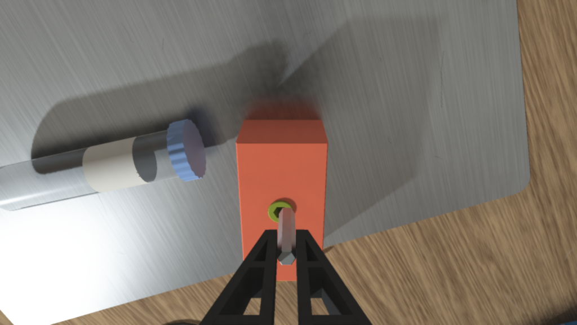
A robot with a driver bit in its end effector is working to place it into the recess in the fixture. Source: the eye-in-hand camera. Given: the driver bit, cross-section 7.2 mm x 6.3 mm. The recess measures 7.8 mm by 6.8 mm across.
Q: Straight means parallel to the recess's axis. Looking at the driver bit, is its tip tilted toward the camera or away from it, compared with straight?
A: away

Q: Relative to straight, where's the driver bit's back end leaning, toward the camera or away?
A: It's leaning toward the camera.

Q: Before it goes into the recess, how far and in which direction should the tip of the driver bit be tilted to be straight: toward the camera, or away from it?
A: 5.3° toward the camera

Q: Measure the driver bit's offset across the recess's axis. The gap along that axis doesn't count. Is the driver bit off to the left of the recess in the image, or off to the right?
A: It's off to the right.

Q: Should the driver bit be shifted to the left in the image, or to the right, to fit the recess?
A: It should be shifted to the left.

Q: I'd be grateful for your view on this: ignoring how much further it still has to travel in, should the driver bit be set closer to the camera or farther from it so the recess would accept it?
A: farther

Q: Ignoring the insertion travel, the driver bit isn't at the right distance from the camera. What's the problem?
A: It's too close to the camera.

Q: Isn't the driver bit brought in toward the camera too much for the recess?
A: Yes
